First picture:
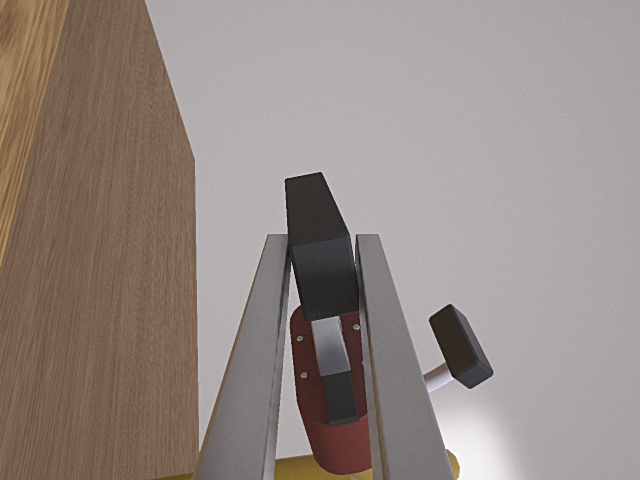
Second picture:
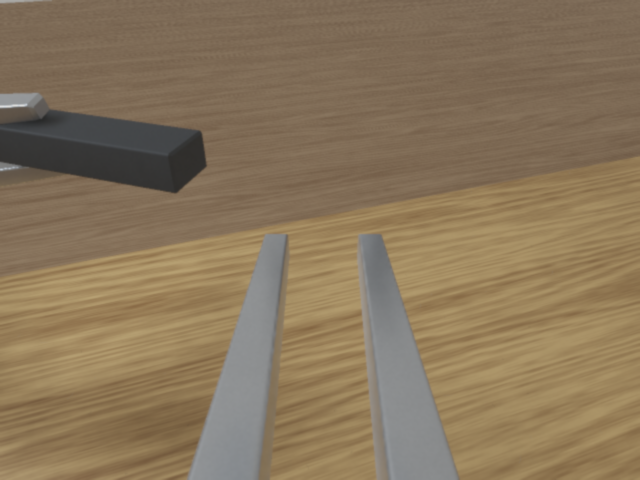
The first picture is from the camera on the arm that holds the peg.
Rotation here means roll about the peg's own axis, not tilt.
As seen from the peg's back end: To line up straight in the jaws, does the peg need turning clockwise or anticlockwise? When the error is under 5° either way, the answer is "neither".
Clockwise

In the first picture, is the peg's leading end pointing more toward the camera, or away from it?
Away

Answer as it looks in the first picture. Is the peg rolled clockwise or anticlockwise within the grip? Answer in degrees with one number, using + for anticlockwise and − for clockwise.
9.9

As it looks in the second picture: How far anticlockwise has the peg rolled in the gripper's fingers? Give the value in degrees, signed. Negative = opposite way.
-9.9

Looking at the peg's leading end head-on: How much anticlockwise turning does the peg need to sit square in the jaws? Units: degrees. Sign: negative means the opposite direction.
9.9
